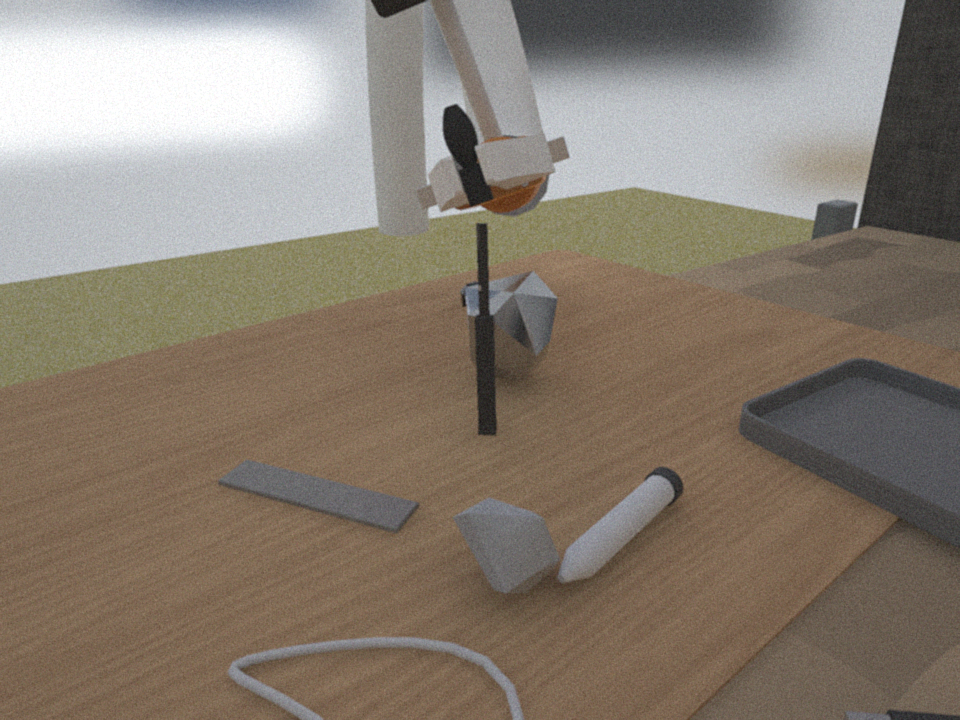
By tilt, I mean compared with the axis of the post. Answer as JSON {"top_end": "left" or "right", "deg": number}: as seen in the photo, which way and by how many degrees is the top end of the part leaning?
{"top_end": "left", "deg": 17}
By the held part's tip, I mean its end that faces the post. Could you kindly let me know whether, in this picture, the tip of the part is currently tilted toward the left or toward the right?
The tip is tilted toward the right.
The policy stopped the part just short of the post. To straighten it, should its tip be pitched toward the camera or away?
Its tip should be pitched away from the camera.
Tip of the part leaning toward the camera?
Yes
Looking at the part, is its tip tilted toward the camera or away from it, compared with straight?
toward
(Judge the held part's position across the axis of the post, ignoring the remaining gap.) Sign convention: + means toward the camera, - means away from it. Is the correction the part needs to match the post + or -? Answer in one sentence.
The correction is +.
